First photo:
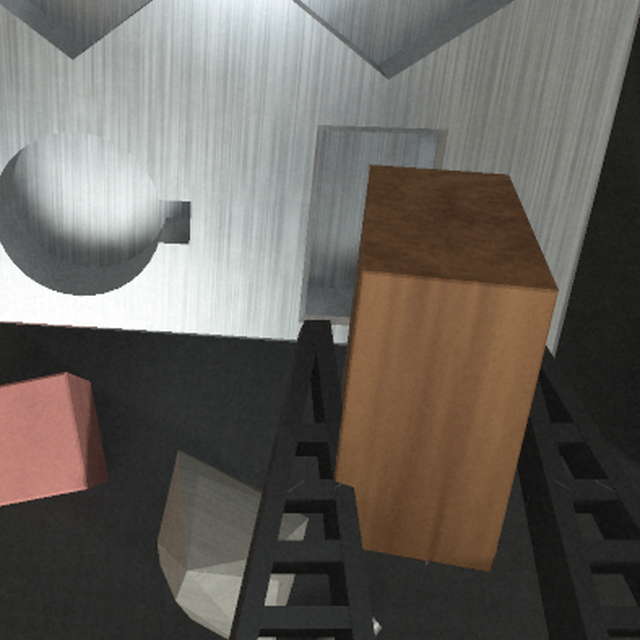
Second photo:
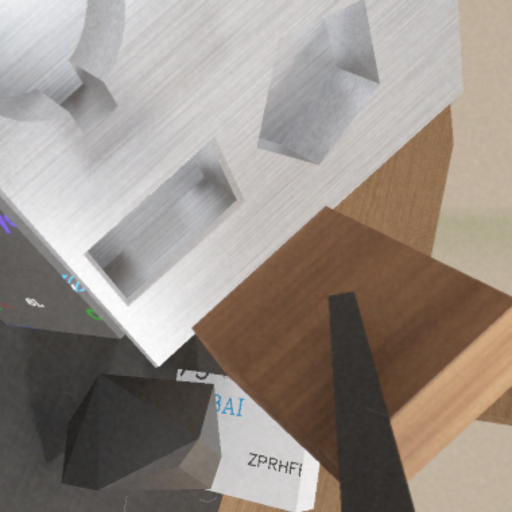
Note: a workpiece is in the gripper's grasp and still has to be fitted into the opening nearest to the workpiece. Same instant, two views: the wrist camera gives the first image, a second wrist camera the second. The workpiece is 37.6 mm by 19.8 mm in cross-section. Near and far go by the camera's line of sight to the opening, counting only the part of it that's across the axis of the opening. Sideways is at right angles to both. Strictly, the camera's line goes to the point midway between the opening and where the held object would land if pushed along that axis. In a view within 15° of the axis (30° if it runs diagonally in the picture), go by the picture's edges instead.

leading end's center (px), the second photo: [274, 295]
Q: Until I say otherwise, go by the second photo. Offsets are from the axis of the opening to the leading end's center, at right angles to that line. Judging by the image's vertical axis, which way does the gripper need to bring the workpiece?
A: Down
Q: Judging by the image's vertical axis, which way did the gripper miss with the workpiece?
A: Up
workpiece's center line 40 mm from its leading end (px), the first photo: [428, 412]
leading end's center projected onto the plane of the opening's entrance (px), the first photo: [390, 214]
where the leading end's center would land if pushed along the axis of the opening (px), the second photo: [186, 225]
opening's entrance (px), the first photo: [368, 231]
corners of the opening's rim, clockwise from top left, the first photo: [324, 132], [439, 136], [409, 323], [305, 317]
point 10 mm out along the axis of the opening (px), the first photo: [374, 250]
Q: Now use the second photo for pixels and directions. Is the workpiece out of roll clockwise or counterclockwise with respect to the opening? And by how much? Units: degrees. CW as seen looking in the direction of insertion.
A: 0.0°
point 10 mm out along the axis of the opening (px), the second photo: [191, 245]
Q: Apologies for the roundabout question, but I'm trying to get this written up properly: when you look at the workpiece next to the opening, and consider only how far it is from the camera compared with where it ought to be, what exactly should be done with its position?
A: Move it closer to the camera
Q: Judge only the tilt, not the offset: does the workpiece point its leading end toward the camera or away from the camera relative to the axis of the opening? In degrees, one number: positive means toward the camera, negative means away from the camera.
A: -7.1
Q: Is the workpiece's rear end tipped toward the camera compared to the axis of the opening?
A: yes
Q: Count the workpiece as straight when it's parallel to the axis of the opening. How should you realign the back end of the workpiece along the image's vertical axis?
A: Tilt it down
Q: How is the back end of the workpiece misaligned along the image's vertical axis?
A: Tilted up
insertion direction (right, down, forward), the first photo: [0.14, -0.43, 0.89]
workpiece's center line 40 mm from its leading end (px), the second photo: [421, 399]
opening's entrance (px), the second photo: [168, 226]
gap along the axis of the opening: 34.1 mm
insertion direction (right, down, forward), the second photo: [-0.51, -0.55, 0.67]
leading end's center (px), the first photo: [419, 283]
